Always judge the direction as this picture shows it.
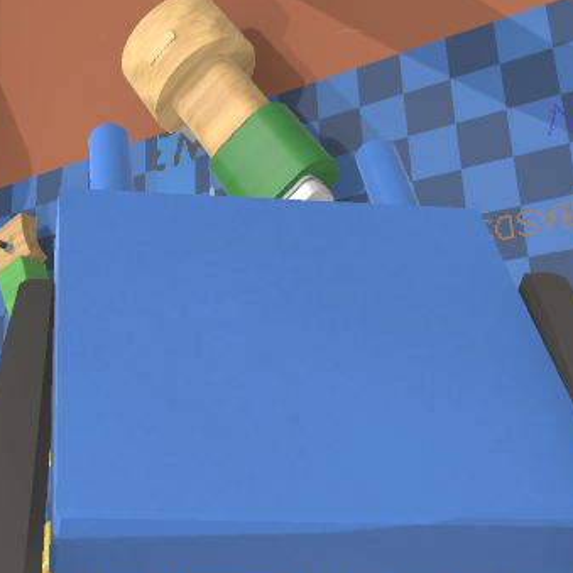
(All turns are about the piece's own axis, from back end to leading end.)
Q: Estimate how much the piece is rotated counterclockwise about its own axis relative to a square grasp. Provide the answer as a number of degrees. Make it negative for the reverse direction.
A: -8
